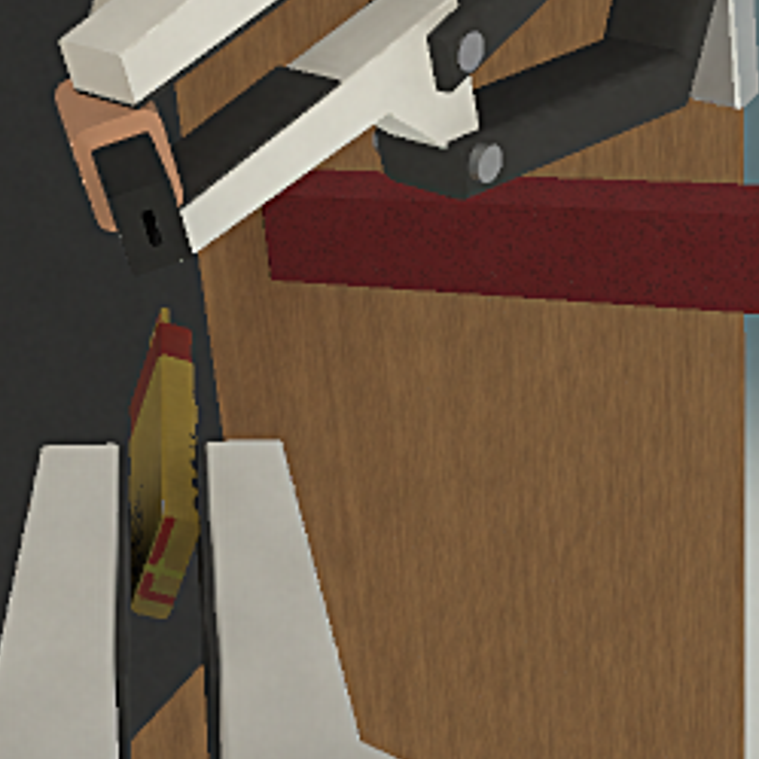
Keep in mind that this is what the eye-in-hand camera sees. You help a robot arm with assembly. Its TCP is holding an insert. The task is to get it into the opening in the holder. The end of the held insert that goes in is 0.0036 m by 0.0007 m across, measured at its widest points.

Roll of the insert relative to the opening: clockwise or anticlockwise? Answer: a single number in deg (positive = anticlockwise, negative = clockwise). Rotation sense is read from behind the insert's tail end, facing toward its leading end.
-33
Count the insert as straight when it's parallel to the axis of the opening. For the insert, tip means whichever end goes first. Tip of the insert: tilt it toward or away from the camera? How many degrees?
Toward, 10°
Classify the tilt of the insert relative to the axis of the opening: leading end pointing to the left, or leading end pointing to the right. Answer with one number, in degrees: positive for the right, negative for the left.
8
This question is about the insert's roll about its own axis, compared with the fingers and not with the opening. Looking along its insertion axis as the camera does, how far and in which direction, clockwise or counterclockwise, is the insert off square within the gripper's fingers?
It's 18° clockwise off square in the fingers.
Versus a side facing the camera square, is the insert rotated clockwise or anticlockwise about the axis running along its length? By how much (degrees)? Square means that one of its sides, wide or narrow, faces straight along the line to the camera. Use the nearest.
clockwise, 18°
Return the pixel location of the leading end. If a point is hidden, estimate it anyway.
(159, 325)
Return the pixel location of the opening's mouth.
(151, 228)
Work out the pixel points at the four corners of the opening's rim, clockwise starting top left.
(140, 212), (151, 208), (163, 244), (151, 248)
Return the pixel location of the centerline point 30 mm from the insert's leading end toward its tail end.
(163, 508)
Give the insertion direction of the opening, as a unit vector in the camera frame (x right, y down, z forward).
[-0.22, -0.58, 0.79]
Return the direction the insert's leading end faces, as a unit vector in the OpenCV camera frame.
[-0.03, -0.49, 0.87]
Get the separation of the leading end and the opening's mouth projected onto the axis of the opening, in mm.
15.1 mm
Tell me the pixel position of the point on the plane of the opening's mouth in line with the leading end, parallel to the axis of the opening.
(126, 238)
